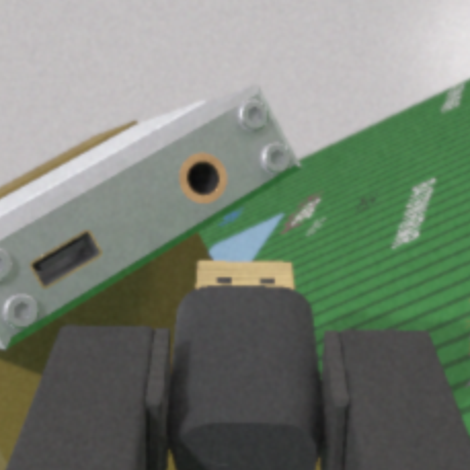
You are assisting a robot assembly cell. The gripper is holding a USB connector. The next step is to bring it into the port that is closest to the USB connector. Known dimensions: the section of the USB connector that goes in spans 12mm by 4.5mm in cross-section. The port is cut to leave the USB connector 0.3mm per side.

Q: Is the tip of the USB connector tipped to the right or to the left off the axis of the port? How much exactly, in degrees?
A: Right, 19.9°
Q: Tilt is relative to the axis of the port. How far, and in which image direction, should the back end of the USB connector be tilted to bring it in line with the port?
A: 19.9° to the right
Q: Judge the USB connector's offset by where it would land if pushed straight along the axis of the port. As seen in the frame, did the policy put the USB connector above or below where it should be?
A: Below
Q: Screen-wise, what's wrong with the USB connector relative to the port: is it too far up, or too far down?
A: It's too far down on the screen.
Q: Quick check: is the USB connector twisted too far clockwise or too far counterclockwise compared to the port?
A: clockwise
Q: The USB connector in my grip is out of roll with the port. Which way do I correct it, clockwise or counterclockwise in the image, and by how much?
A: Counterclockwise, by 26.5°.
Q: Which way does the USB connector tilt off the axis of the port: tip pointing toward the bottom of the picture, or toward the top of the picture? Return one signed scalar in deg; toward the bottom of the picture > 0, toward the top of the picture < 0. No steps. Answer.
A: -26.6
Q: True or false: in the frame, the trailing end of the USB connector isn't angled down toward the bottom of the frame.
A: False
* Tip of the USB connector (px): (244, 276)
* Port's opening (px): (66, 258)
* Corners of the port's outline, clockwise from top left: (30, 264), (88, 230), (101, 253), (44, 287)
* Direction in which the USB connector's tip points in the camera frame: [-0.08, -0.40, 0.91]
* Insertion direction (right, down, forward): [-0.46, 0.05, 0.89]
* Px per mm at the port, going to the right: 5.3
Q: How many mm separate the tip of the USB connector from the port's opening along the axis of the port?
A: Can't tell exactly when looking along the axis: about 78 to 102 mm. A side view would settle it.
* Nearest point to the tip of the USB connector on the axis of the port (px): (231, 250)
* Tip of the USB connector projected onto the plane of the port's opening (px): (75, 276)
